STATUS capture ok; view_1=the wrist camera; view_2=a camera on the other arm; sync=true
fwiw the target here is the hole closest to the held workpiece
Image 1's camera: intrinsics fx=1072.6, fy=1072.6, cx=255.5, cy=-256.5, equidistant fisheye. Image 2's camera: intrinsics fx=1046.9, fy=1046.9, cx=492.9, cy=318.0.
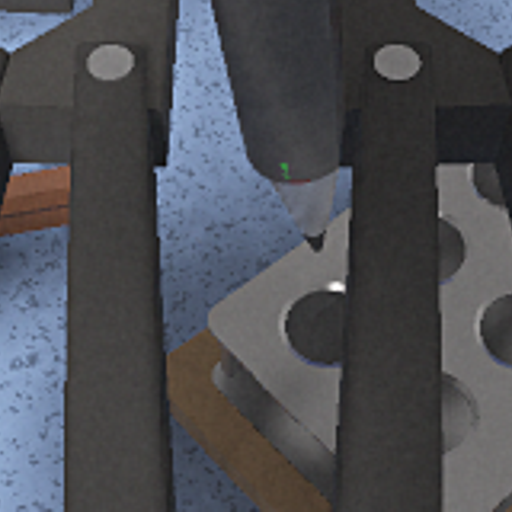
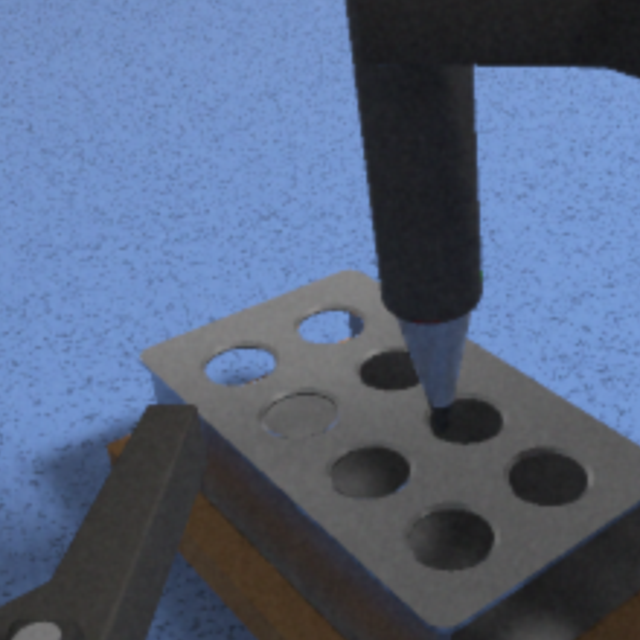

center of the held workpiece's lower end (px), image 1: (317, 248)
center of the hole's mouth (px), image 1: (328, 324)
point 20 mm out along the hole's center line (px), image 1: (334, 278)
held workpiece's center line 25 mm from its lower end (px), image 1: (303, 169)
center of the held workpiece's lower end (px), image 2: (443, 429)
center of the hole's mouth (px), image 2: (451, 535)
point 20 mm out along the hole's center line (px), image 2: (449, 459)
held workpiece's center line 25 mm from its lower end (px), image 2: (434, 327)
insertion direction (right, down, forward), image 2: [0.00, 0.85, 0.53]
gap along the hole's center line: 30.1 mm
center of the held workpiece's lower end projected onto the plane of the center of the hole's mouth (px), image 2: (446, 547)
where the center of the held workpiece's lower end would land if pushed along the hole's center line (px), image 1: (310, 320)
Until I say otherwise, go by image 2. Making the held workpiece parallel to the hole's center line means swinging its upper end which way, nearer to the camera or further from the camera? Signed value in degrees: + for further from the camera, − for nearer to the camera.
8
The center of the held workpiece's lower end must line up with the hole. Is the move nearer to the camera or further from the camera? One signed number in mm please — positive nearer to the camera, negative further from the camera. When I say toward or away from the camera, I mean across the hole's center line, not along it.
-3.6
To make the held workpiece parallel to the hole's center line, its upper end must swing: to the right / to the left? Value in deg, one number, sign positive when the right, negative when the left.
2
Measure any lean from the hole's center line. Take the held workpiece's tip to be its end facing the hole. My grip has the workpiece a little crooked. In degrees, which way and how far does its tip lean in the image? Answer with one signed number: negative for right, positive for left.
-2°
